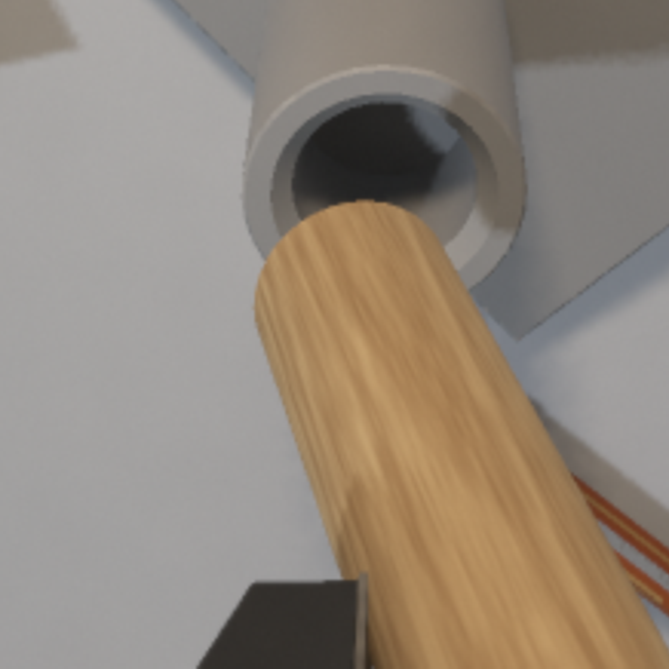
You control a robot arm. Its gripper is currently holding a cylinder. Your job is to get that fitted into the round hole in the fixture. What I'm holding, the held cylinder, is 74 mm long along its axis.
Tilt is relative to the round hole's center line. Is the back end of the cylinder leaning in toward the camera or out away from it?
toward
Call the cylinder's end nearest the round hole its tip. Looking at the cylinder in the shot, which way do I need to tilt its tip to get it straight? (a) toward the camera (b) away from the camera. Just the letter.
a
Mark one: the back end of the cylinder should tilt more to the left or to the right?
left
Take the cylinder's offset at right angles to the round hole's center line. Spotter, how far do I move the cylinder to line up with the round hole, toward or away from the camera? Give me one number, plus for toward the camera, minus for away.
-3 mm
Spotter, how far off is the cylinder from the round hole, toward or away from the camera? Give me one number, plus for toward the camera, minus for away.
+3 mm
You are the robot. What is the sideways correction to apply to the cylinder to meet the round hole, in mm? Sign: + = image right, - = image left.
+3 mm
